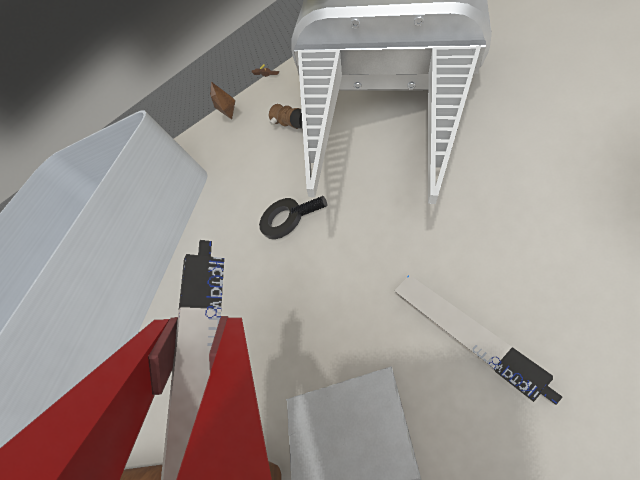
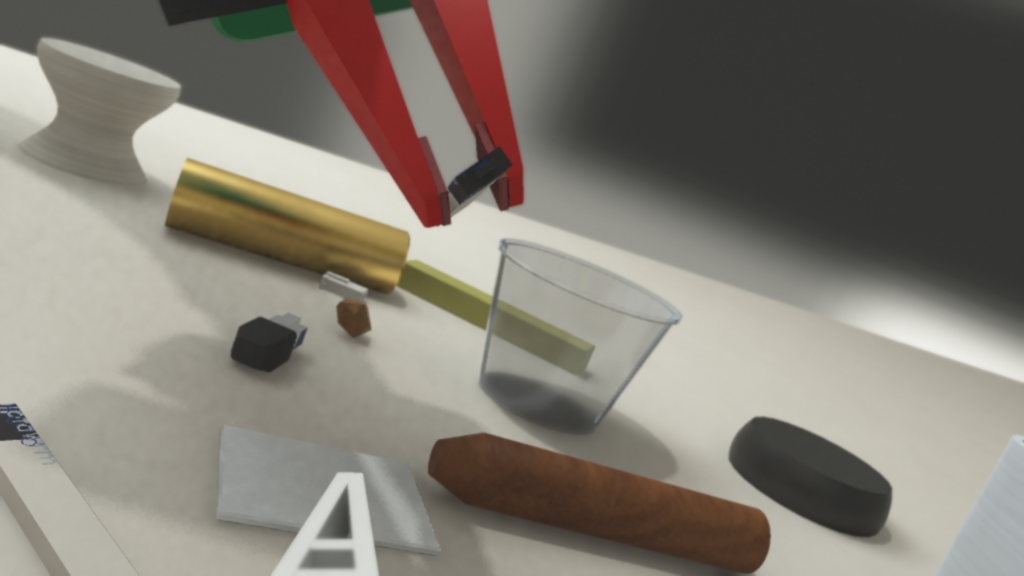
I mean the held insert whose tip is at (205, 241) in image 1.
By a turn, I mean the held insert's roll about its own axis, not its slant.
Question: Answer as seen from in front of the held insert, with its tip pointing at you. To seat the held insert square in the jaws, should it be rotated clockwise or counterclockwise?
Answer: clockwise
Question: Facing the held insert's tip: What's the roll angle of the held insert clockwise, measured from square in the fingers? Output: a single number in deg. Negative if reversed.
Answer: -20.8
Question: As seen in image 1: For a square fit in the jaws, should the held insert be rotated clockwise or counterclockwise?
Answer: counterclockwise
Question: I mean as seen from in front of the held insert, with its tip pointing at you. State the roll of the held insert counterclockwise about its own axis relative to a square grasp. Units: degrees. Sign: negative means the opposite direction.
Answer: 20.8
